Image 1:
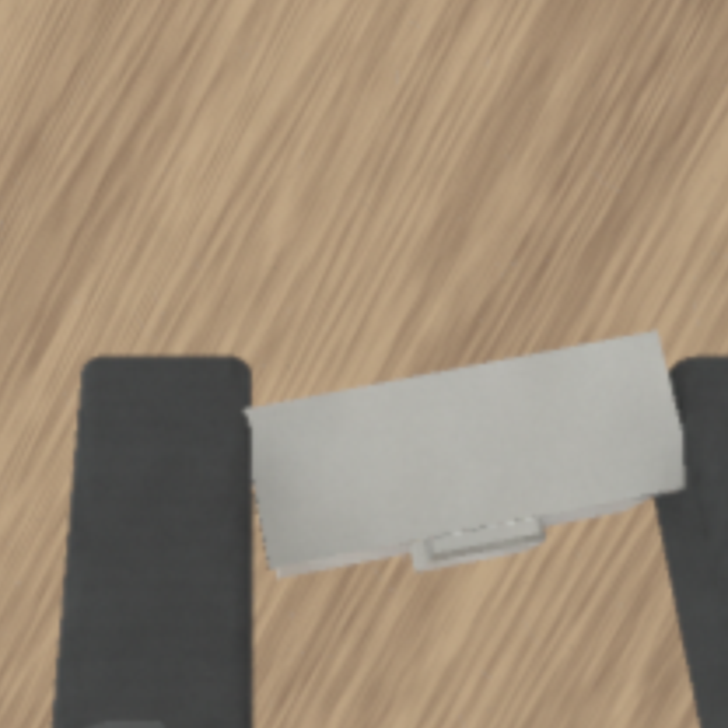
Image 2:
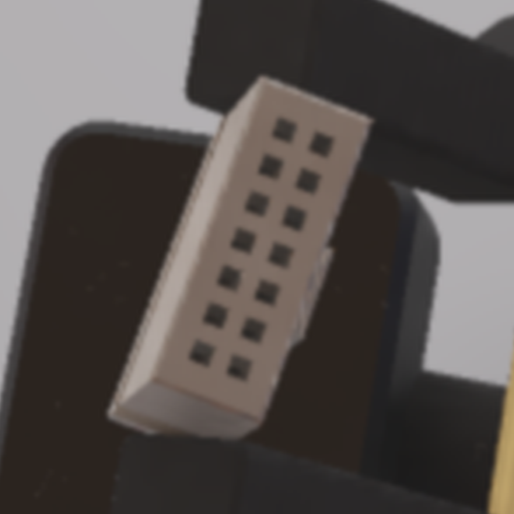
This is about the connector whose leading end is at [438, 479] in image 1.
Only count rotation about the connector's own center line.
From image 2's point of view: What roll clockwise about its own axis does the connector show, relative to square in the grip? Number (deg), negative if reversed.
11
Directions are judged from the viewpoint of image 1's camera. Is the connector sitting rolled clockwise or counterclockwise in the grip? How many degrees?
counterclockwise, 11°
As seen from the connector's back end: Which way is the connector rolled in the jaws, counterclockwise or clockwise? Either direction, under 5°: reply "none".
counterclockwise
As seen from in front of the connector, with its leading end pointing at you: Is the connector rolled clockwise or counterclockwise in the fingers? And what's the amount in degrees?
clockwise, 11°
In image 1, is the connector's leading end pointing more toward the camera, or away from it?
away
